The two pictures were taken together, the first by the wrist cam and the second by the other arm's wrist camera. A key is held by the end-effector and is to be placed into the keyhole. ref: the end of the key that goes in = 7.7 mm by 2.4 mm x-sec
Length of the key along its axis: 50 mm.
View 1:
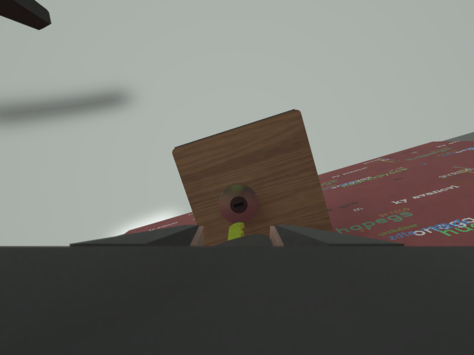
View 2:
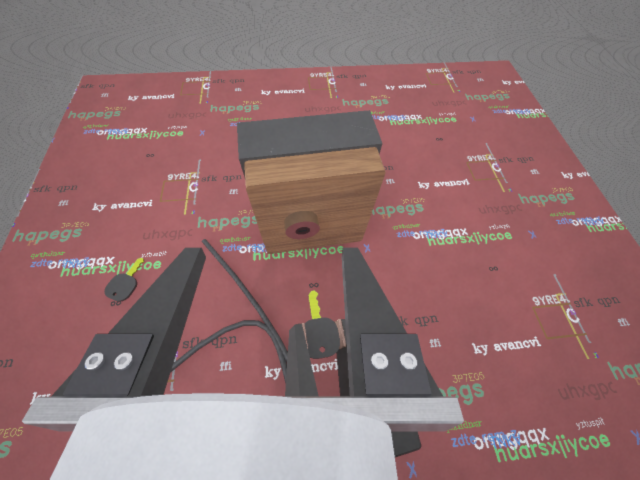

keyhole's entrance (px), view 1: [238, 204]
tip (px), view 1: [237, 225]
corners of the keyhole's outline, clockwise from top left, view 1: [233, 204], [243, 201], [244, 204], [234, 207]
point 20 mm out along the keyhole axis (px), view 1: [239, 211]
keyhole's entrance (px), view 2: [302, 230]
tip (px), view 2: [312, 291]
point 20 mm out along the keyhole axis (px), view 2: [306, 250]
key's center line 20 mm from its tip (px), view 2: [316, 316]
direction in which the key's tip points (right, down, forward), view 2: [-0.17, -0.88, 0.45]
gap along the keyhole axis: 58.2 mm
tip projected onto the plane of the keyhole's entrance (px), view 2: [302, 228]
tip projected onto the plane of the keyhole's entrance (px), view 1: [237, 200]
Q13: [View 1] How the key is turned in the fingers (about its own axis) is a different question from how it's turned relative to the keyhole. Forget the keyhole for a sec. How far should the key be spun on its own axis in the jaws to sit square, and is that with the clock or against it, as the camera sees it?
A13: 16 degrees with the clock
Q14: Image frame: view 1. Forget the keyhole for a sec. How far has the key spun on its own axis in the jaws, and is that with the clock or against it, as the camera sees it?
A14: 16 degrees against the clock
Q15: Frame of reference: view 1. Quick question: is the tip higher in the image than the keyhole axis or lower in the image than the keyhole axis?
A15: higher
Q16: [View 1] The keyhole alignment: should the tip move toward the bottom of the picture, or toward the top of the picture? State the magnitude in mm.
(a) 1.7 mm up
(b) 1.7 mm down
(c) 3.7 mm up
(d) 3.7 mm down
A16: d
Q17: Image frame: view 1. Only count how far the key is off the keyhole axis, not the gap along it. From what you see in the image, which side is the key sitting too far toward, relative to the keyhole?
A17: The left
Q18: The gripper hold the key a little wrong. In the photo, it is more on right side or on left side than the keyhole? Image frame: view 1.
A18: Left side
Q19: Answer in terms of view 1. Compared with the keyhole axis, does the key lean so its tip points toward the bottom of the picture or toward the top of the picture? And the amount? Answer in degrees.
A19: 0 degrees
